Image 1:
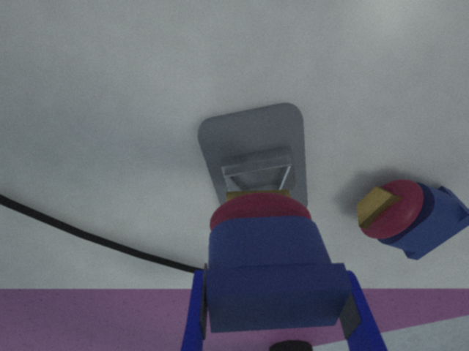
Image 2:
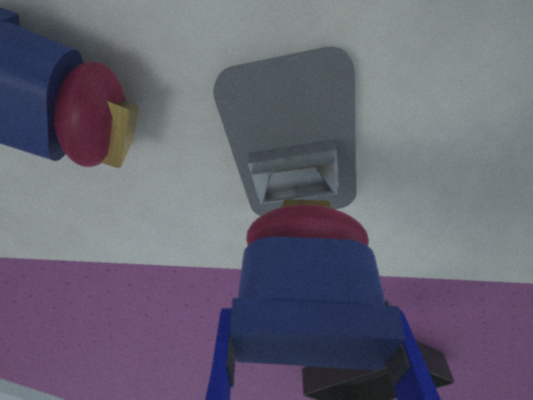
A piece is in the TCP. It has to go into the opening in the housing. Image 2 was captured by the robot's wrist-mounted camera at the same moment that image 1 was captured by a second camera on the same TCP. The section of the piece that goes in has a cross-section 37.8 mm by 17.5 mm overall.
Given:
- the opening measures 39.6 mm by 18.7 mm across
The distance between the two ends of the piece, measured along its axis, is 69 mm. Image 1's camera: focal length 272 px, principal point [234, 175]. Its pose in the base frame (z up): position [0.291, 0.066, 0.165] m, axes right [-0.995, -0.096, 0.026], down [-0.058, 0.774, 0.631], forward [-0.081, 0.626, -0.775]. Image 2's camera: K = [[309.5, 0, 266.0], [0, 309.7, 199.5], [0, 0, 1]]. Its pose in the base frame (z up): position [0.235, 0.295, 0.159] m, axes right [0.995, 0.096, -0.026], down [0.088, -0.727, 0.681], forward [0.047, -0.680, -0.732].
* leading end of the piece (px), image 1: [256, 200]
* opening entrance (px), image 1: [260, 183]
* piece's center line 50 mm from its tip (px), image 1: [269, 271]
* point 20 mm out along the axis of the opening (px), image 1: [263, 204]
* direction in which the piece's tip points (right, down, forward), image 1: [-0.06, -0.60, 0.80]
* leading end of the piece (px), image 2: [305, 211]
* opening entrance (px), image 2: [295, 184]
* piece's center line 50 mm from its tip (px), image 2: [309, 301]
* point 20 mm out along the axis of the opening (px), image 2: [297, 209]
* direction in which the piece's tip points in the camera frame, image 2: [0.06, -0.71, 0.70]
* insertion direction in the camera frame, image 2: [0.03, -0.68, 0.73]
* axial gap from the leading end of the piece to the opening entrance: 19 mm
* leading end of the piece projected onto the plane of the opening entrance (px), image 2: [303, 187]
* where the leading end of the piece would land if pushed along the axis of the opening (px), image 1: [254, 181]
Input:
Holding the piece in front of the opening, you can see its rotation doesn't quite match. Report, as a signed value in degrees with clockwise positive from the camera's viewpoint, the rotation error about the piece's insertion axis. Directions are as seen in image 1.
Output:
+12 degrees
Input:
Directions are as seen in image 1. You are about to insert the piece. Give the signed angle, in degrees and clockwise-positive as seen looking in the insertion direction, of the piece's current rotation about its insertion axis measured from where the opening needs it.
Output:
+12°
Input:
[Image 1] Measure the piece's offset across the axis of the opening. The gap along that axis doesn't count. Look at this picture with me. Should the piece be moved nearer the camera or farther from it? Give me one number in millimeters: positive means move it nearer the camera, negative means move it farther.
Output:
-3 mm
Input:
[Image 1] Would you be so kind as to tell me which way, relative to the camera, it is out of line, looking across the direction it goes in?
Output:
Toward the camera
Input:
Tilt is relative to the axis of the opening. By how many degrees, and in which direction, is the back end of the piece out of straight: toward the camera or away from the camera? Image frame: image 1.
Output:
2°, toward the camera
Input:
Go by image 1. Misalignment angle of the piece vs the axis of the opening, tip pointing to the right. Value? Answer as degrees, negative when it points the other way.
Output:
-2
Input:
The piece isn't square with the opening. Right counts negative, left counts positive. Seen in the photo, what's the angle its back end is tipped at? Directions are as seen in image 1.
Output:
-2°
